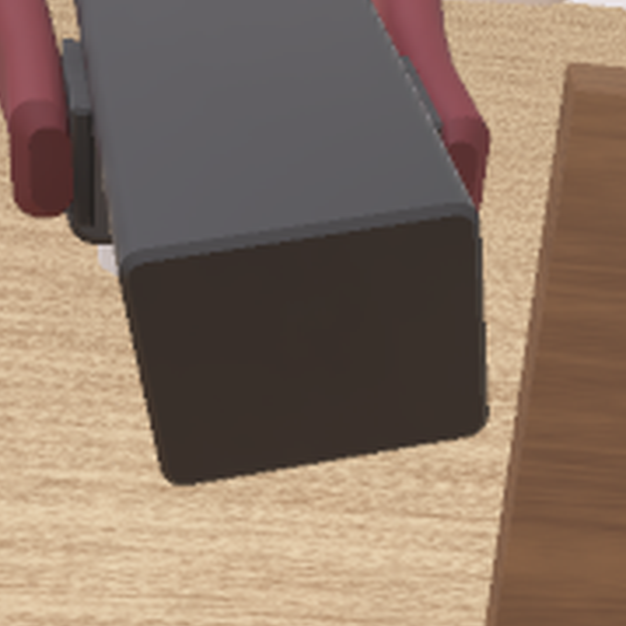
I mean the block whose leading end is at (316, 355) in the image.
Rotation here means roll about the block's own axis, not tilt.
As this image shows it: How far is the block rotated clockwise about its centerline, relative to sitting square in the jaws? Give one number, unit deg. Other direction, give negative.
-11

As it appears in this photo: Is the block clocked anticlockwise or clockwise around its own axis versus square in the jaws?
anticlockwise

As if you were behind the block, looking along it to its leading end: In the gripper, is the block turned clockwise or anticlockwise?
clockwise

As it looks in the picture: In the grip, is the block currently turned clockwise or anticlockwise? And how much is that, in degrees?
anticlockwise, 11°
